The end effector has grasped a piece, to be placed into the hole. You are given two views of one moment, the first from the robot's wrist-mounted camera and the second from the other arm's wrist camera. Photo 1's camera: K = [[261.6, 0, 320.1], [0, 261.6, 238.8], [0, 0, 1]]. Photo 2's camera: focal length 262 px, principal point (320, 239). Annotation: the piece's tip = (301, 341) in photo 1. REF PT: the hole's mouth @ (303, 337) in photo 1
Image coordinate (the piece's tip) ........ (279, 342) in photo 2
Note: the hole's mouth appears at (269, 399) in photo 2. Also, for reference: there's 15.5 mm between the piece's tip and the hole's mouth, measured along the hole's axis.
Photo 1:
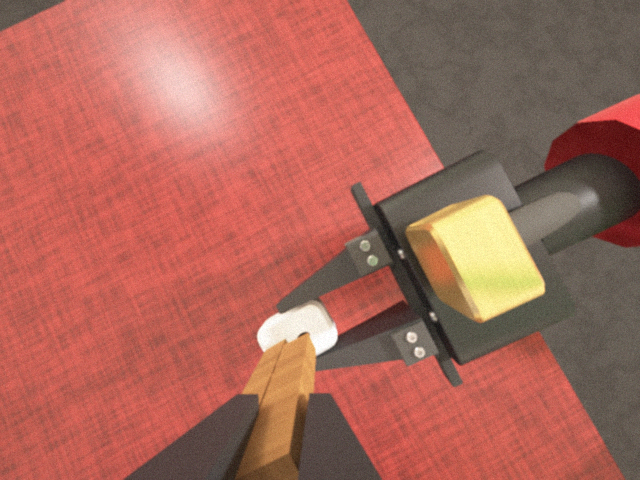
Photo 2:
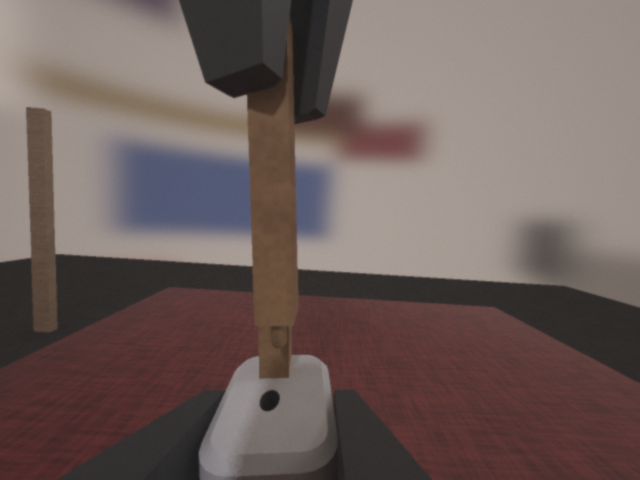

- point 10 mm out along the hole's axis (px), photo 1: (302, 343)
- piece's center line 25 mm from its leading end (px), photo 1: (295, 365)
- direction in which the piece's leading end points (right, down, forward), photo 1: [0.01, 0.01, 1.00]
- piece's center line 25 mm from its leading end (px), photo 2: (276, 238)
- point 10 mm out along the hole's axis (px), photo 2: (269, 361)
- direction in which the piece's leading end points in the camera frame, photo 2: [0.02, 1.00, 0.07]
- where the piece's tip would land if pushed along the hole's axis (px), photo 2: (280, 403)
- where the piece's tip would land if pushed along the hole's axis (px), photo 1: (303, 331)
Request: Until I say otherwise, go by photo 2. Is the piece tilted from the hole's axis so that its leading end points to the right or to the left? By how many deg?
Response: right, 1 degree
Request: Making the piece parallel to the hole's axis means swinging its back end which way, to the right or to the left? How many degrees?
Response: right, 1 degree
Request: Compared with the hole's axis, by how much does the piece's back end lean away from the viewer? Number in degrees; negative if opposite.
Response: 1
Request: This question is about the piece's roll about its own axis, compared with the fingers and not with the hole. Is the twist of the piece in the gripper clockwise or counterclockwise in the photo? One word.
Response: counterclockwise
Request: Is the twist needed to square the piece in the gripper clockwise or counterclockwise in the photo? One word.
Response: clockwise
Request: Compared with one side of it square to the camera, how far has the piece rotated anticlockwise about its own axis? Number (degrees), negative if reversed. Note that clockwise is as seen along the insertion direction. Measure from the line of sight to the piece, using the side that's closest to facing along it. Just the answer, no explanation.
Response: -10
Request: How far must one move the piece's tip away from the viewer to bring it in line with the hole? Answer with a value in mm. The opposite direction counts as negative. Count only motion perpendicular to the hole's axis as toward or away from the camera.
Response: 1.8
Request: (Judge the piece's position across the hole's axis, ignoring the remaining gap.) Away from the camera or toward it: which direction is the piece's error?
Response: Toward the camera.
